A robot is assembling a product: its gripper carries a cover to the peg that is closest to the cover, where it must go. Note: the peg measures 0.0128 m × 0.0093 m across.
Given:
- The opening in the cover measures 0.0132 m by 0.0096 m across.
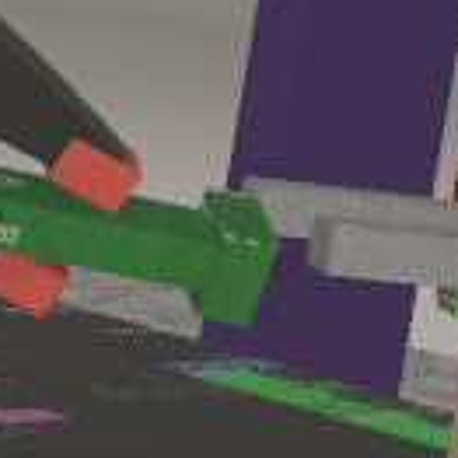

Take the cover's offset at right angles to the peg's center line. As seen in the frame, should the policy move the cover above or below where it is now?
Above
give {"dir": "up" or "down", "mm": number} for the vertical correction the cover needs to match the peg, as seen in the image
{"dir": "up", "mm": 5}
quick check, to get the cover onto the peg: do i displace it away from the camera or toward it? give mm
toward the camera, 10 mm
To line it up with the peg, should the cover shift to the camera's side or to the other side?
the camera's side
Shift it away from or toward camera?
Toward
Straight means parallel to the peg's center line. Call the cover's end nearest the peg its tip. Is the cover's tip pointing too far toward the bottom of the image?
Yes
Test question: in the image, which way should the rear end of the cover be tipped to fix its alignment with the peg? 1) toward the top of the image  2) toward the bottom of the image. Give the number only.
2
